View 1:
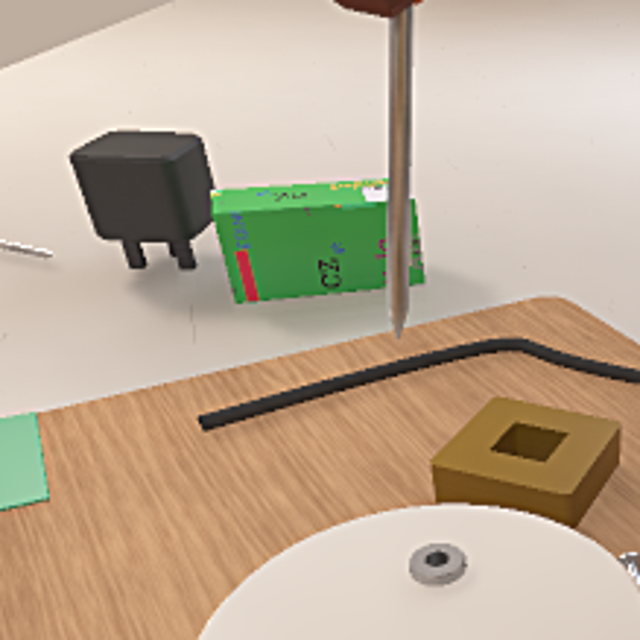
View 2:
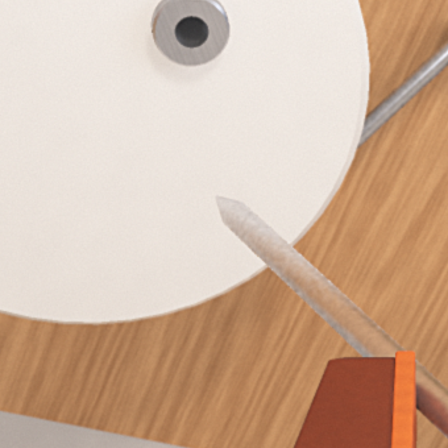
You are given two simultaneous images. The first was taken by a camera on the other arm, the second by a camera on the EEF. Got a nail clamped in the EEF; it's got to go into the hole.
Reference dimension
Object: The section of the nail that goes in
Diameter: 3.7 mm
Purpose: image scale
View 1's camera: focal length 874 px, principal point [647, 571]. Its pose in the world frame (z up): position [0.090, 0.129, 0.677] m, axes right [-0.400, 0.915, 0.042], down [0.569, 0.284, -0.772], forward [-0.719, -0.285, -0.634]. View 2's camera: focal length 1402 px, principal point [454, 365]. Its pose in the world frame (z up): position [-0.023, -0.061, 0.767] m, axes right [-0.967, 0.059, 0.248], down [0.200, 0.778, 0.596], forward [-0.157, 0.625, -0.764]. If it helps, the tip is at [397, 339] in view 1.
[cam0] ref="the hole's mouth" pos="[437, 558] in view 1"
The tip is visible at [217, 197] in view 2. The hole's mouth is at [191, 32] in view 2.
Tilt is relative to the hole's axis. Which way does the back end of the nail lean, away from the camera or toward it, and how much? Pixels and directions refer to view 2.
Toward the camera, 2 degrees.

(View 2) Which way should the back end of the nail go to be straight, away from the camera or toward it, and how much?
Away from the camera, 2 degrees.

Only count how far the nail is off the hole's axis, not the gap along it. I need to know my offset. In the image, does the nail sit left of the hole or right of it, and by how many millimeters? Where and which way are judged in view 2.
Left of it, 2 mm

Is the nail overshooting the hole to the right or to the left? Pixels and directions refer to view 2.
left
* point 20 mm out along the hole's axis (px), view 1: [426, 480]
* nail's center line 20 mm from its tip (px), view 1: [399, 217]
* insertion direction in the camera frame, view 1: [-0.04, 0.77, 0.63]
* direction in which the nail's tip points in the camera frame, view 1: [-0.12, 0.92, 0.37]
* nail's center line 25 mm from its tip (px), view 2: [304, 279]
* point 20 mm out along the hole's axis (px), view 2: [206, 88]
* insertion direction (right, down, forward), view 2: [-0.25, -0.60, 0.76]
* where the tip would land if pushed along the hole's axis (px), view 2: [178, 33]
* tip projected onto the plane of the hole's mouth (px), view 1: [431, 564]

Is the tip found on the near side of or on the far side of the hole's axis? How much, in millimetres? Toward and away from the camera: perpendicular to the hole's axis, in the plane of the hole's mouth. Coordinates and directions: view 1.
2 mm to the near side

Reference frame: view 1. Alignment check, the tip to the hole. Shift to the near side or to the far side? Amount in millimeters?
2 mm to the far side
